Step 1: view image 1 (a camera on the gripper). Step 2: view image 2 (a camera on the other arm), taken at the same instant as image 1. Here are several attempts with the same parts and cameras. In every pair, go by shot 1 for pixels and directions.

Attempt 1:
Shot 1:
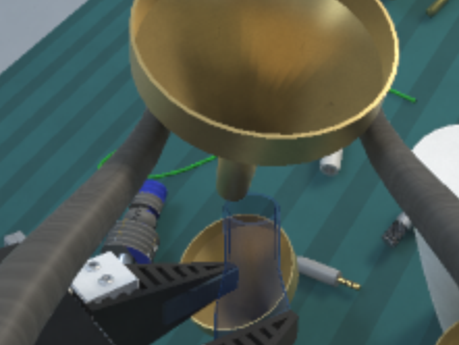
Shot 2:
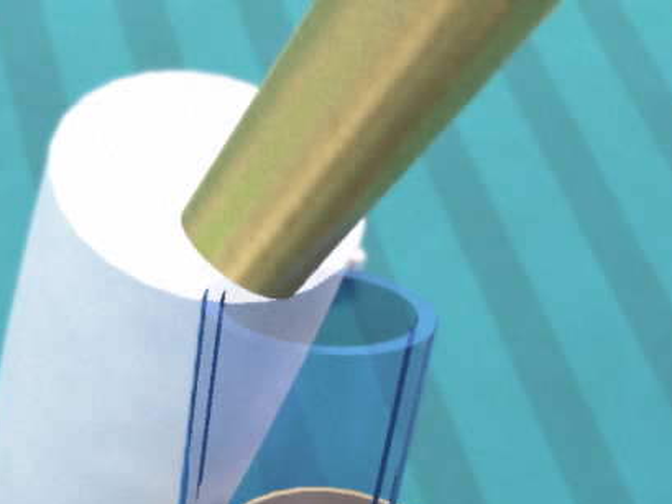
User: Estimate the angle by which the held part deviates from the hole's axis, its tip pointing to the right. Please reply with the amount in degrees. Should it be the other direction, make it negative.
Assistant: -7
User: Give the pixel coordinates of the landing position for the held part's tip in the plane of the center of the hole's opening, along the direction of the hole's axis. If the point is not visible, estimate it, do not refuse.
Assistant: [232, 200]

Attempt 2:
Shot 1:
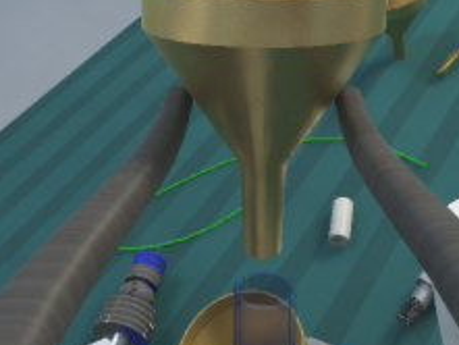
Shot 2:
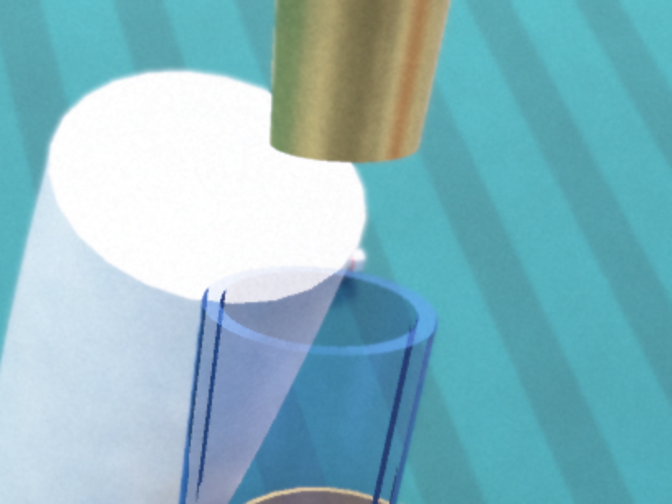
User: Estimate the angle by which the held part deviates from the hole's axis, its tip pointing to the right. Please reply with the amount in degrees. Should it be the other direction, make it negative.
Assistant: 0
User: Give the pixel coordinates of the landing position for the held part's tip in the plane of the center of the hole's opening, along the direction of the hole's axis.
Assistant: [262, 289]

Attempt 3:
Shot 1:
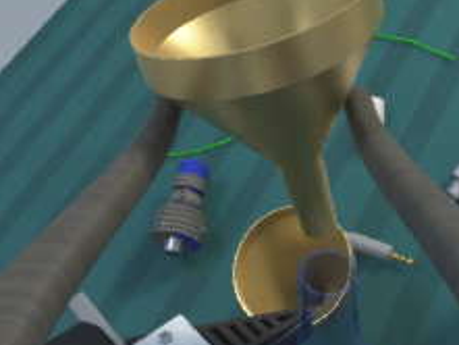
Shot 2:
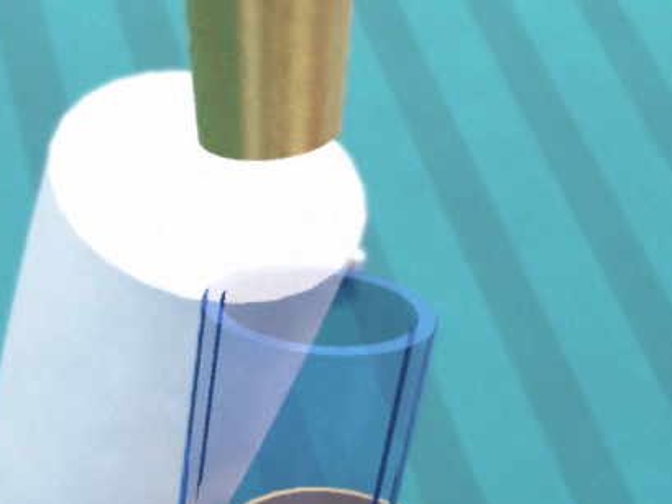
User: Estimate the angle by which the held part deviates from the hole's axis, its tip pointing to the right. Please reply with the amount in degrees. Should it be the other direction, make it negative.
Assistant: 11
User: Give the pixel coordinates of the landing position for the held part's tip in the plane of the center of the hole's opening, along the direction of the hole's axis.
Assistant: [321, 258]
